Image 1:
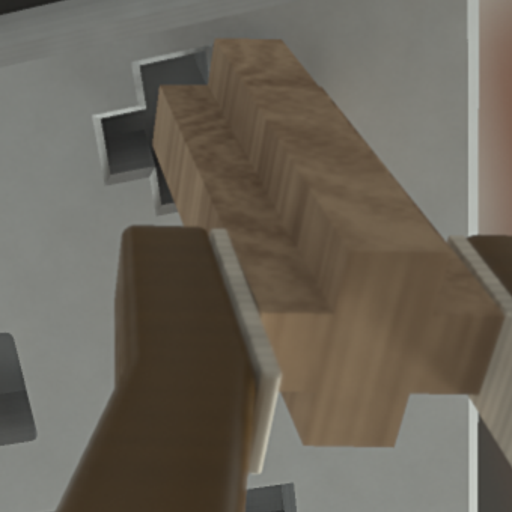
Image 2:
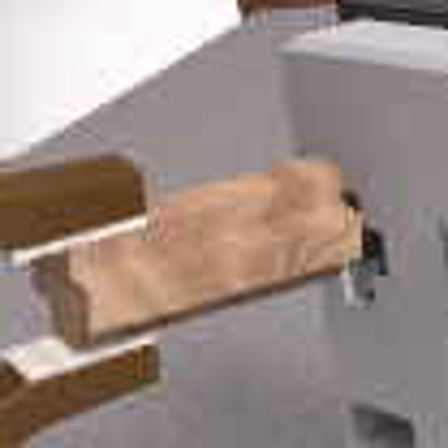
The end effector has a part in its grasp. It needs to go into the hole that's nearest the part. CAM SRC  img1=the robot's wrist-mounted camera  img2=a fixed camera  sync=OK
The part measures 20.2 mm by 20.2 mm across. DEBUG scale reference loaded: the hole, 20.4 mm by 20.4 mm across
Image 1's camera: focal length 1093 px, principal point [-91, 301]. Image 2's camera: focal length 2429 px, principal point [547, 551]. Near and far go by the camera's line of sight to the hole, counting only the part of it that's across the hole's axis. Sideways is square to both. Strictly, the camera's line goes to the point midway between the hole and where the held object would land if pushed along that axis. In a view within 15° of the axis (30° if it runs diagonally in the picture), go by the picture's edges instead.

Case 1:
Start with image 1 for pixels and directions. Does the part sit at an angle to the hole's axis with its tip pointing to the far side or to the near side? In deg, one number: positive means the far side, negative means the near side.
-1
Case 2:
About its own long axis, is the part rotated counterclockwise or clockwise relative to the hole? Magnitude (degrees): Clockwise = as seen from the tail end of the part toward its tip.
Clockwise, 14 deg
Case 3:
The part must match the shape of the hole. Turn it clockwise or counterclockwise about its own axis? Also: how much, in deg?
Counterclockwise, 14 deg
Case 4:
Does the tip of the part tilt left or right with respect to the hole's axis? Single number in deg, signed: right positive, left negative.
-1
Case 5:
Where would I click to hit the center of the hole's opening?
[183, 133]
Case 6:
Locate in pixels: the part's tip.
[235, 115]
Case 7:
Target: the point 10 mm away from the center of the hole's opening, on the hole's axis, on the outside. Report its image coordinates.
[195, 165]
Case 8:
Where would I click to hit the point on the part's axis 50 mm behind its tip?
[358, 329]
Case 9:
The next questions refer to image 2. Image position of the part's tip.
[330, 215]
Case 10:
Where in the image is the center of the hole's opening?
[352, 248]
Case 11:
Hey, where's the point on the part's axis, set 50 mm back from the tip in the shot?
[81, 284]
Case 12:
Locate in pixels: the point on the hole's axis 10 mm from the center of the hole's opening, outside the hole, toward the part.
[305, 263]
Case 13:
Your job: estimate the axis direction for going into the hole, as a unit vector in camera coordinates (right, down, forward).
[0.79, -0.33, 0.51]
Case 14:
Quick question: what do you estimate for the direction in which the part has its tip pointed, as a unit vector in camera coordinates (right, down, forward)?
[0.79, -0.30, 0.54]
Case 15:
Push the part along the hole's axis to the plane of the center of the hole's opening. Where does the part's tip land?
[340, 212]
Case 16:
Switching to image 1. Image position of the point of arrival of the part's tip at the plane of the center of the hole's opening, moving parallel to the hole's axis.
[232, 109]
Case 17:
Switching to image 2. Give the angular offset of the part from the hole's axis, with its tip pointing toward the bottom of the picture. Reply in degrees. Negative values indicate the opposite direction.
1
